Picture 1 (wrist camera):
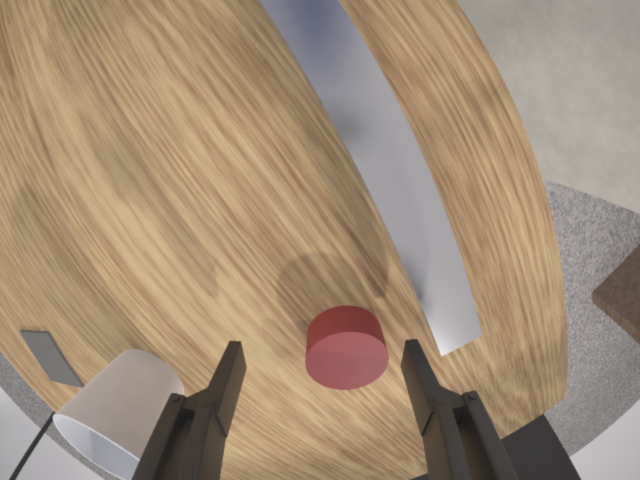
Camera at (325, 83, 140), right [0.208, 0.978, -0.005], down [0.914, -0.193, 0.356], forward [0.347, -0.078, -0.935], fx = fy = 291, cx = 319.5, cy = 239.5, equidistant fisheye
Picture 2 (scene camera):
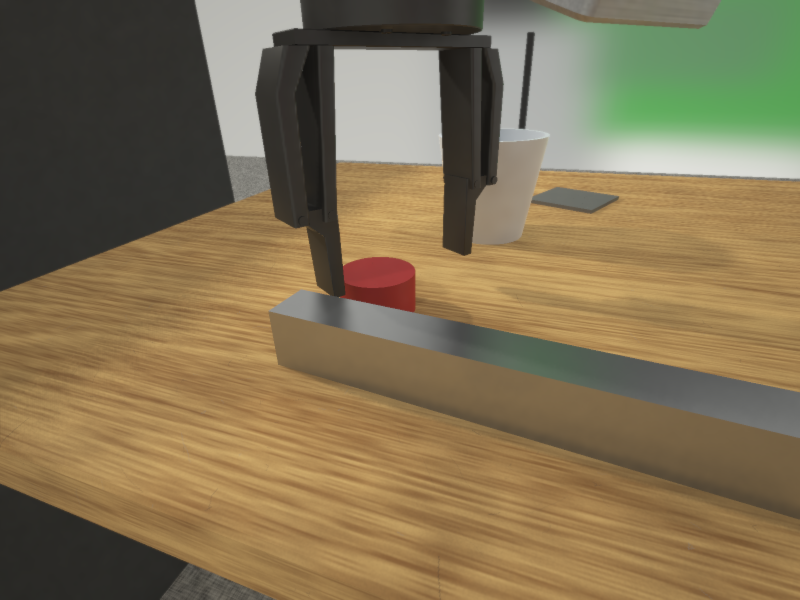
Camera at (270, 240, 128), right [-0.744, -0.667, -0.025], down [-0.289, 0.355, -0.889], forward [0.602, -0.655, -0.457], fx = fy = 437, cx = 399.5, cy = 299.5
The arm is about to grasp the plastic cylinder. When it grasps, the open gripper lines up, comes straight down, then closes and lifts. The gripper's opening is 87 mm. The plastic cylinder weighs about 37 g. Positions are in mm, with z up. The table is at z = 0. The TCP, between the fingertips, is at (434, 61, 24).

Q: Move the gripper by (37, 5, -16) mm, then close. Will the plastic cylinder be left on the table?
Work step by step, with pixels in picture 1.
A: Open fingertips: (275, 378) and (406, 374)
Their height above the table: 9 mm
Way in: clear.
The fingers overlap it by 16 mm from their tips.
They only catch its edge, so the first finger pushes it aside.
Answer: Yes
